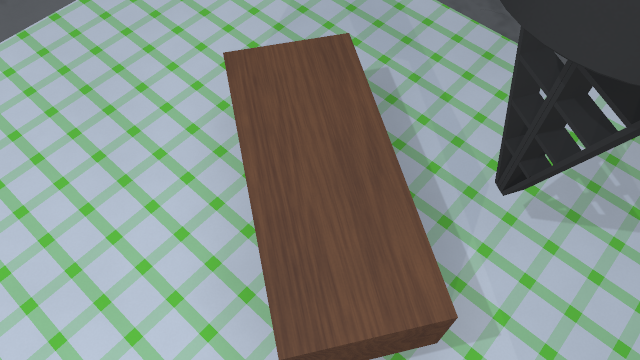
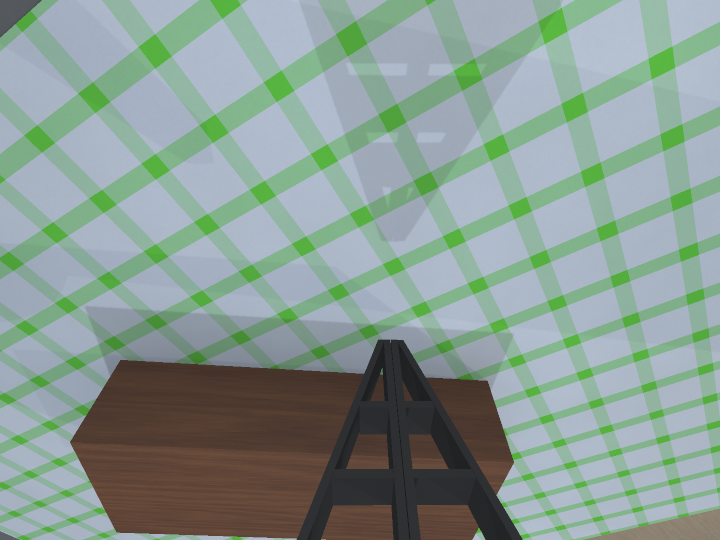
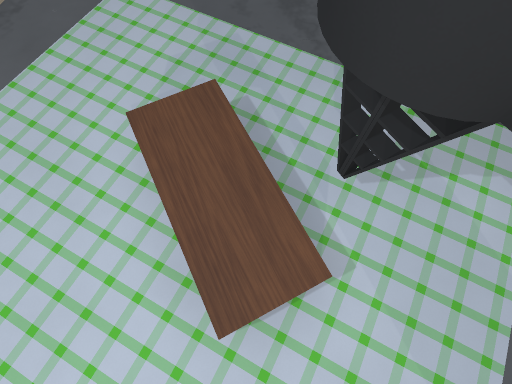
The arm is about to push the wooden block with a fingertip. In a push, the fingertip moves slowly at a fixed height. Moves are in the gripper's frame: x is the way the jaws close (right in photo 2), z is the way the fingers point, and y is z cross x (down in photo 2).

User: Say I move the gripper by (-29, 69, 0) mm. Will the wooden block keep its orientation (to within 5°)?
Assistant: Yes

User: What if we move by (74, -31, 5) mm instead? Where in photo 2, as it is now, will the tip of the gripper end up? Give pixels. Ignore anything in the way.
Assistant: (677, 255)

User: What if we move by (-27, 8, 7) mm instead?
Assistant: (302, 355)

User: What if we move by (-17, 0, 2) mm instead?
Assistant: (333, 348)

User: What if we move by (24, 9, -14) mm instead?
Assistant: (477, 413)

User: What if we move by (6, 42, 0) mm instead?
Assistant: (400, 437)

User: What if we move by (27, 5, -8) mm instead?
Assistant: (484, 387)
